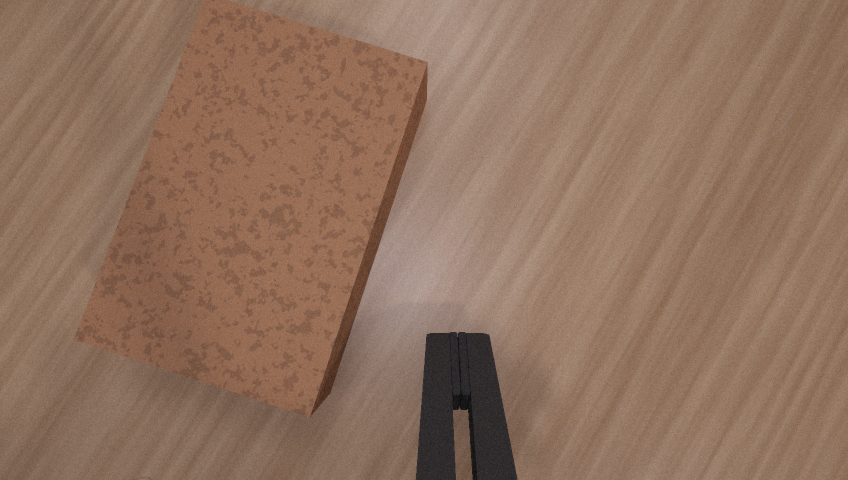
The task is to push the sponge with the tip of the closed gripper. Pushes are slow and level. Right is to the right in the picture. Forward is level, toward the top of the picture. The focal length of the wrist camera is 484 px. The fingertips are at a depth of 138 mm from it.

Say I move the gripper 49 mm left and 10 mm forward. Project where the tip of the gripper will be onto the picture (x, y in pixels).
(285, 304)

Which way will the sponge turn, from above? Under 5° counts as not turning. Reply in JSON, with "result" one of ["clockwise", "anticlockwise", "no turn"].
{"result": "clockwise"}

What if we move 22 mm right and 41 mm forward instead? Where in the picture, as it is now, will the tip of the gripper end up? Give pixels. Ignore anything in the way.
(531, 198)

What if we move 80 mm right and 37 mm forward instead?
(731, 211)

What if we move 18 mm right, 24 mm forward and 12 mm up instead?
(529, 254)
